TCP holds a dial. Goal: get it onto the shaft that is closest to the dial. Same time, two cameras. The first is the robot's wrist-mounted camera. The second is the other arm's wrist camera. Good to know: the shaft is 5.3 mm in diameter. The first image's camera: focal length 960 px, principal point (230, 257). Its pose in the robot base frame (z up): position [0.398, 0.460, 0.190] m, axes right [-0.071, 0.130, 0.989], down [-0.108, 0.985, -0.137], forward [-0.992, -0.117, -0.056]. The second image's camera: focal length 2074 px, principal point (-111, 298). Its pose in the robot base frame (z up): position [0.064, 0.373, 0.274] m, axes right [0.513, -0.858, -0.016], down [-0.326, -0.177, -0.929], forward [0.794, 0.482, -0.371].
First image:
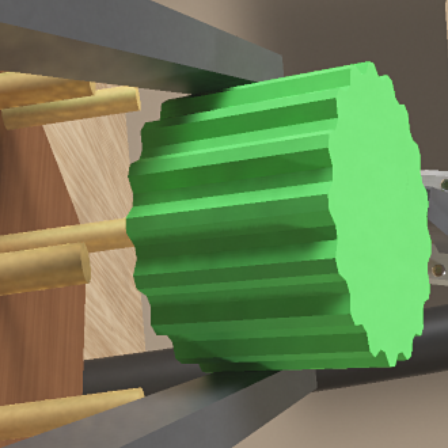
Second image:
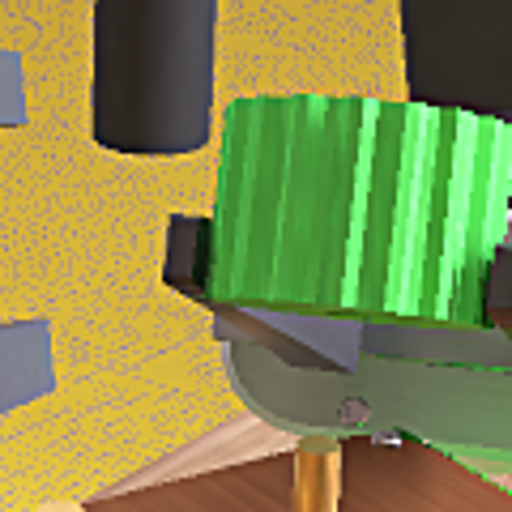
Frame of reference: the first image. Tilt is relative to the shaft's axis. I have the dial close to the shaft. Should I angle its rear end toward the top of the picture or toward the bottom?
Top
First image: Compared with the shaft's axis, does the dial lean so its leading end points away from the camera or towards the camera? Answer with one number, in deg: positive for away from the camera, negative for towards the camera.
25
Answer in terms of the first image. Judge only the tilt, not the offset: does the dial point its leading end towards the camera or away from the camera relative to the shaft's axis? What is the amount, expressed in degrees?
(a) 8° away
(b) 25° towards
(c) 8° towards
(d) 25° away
d
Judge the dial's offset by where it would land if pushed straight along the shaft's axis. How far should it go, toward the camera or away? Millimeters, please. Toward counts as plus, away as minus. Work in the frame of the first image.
-3.7 mm
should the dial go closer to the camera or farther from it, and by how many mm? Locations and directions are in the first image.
farther from the camera, 3.7 mm
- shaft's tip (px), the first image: (85, 262)
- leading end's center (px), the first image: (203, 233)
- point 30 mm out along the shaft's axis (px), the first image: (323, 229)
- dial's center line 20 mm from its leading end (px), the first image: (359, 216)
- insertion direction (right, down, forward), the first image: [-0.99, 0.14, 0.06]
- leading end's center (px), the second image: (346, 314)
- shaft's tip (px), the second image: (318, 444)
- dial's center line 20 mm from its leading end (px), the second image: (365, 144)
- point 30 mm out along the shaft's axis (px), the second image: (334, 205)
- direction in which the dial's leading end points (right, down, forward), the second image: [-0.12, 0.99, -0.03]
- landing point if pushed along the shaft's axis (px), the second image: (338, 434)
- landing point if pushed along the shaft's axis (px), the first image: (77, 251)
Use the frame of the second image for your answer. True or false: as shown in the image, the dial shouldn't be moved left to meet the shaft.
False
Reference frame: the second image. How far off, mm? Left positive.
-2.2 mm
